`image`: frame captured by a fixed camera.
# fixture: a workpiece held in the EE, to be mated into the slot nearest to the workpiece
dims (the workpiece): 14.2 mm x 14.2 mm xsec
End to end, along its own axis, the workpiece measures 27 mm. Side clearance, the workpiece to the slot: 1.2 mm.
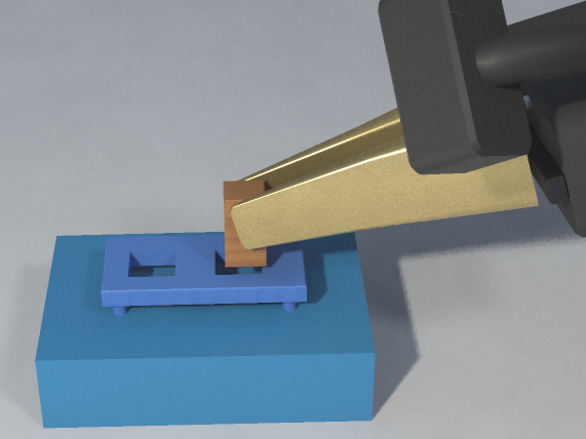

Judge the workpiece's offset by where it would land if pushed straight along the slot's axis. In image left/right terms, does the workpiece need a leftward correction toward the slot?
Yes
